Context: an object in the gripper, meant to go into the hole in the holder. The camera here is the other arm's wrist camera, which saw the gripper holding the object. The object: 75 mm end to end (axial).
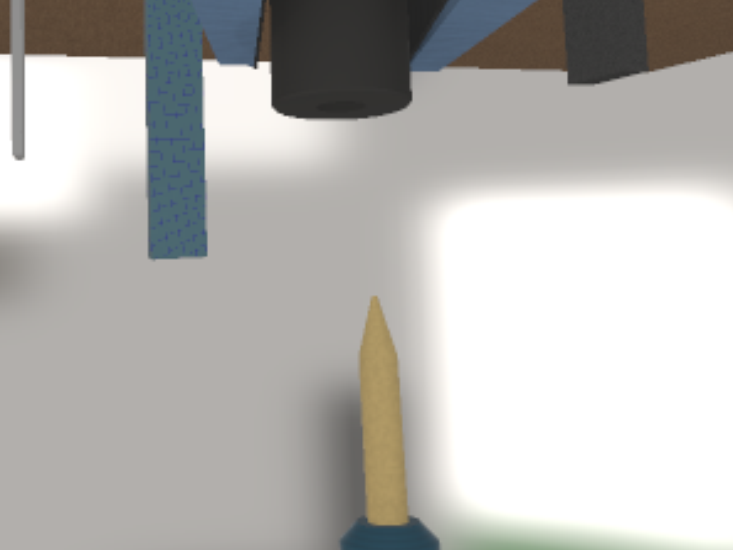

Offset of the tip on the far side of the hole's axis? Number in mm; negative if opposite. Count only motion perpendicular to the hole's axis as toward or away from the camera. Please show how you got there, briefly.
Tip at (374, 296), hole at (341, 106)
Gap along the axis ≈ 26.9 mm
Pushed straight in, it lands at (366, 83)
Its miss has a component of 22.7 px towards the camera
Scale that way ≈ 1.65 px/mm
Offset = 22.7 / 1.65 = 13.8 mm
So: -13.8
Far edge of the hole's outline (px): (341, 112)
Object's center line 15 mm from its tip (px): (382, 427)
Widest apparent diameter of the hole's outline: 50 px
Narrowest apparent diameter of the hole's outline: 11 px
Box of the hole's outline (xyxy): [316, 101, 366, 112]
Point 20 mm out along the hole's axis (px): (345, 243)
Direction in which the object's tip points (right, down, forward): [-0.02, -0.96, 0.27]
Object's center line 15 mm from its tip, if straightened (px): (379, 424)
